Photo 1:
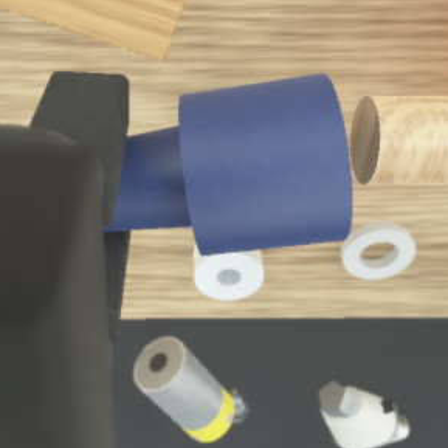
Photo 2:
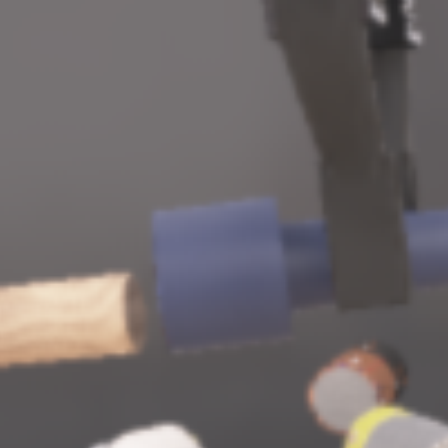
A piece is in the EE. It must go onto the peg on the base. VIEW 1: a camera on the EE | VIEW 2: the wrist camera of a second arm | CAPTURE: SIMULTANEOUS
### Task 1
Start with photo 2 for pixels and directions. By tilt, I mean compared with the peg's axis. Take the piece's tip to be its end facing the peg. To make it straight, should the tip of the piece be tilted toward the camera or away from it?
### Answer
The tip should be tilted 10.0° away from the camera.

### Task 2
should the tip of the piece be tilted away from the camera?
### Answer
yes

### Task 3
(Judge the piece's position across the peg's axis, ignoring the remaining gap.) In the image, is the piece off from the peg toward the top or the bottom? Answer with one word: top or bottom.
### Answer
top
